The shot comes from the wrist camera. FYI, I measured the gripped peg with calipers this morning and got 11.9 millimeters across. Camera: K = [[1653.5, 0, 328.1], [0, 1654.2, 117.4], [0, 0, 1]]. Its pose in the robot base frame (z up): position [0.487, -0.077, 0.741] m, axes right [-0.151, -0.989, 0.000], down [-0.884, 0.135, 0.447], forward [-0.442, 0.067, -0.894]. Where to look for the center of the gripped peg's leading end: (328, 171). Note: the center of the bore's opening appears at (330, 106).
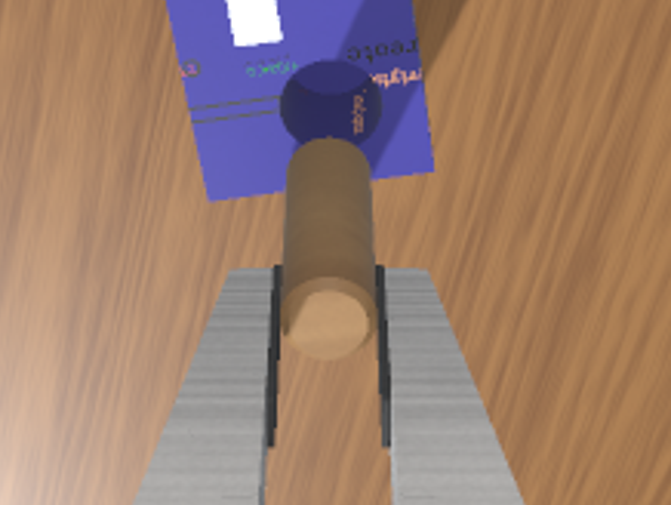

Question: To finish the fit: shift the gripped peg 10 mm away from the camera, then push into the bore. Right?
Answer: Not yet. That move goes the wrong way. Move the gripped peg 10 mm towards the camera. Then push it straight in.
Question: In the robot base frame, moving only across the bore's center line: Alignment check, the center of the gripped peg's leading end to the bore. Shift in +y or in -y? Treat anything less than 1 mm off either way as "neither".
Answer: -y
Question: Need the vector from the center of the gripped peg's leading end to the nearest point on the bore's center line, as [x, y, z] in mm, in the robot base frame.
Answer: [9.9, -1.8, 0.0]
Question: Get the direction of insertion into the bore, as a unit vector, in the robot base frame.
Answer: [0.00, 0.00, -1.00]
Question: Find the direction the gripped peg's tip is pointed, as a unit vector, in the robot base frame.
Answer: [0.00, 0.00, -1.00]
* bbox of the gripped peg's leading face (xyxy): [294, 141, 362, 200]
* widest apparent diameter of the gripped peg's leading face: 67 px
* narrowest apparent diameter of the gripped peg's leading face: 59 px
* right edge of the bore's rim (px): (382, 106)
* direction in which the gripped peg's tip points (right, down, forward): [0.00, -0.45, 0.89]
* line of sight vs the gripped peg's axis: 28 degrees
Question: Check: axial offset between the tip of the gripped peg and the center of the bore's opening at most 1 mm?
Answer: yes
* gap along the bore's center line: 0 mm
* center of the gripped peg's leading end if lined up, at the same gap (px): (330, 107)
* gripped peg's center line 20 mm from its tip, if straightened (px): (328, 244)
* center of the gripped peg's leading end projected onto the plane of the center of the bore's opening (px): (328, 170)
